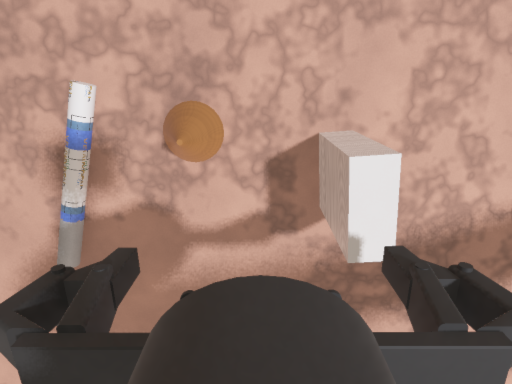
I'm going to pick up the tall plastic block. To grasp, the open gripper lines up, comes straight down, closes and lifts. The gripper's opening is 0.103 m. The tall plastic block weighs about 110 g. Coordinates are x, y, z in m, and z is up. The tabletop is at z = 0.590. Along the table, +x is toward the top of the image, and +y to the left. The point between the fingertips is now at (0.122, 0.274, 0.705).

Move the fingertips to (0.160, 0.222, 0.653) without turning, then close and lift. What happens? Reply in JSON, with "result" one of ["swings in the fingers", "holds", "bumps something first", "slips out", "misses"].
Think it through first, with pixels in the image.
Open fingertips: (262, 148) and (455, 146)
Their height above the table: 0.063 m
Way in: clear.
The fingers overlap it by 0.021 m from their tips.
Width at the pads: 0.024 m
Once gripped, the pads press on it head-on.
Weight: about 110 g
Center of mass: (350, 186), 0.027 m horizontally from the middle of where it's gripped
The pads can hold that.
Answer: {"result": "holds"}

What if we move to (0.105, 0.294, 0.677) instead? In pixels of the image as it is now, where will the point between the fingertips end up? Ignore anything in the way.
(221, 261)

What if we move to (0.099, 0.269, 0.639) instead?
(268, 238)

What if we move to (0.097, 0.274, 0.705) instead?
(260, 308)

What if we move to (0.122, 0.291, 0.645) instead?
(232, 208)
